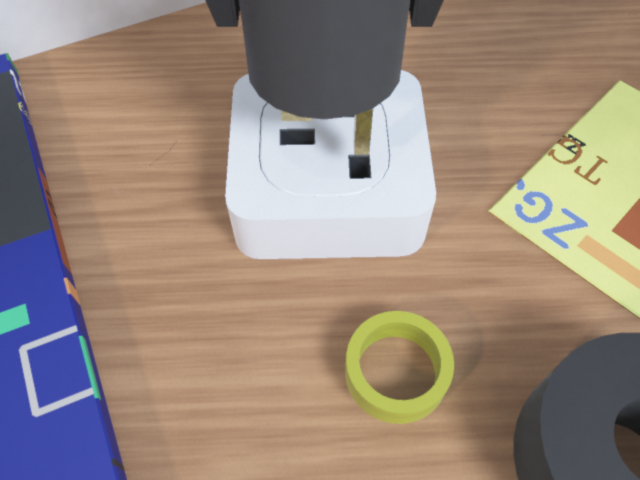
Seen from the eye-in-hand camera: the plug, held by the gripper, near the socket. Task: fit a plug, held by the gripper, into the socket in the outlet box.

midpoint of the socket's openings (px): [323, 136]
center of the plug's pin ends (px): [324, 117]
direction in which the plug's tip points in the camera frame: [0.00, 0.57, 0.82]
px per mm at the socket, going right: 3.6
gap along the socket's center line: 0.0079 m
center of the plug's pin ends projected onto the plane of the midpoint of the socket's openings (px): [324, 136]
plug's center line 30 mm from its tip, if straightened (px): [324, 25]

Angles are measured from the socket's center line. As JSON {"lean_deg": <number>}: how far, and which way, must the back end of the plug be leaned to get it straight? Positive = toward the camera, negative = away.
{"lean_deg": 4.2}

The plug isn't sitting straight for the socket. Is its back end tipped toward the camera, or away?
Away

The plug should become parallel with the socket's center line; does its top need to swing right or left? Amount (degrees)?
right, 0.1°

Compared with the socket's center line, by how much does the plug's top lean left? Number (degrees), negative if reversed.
0.1
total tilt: 4.2°
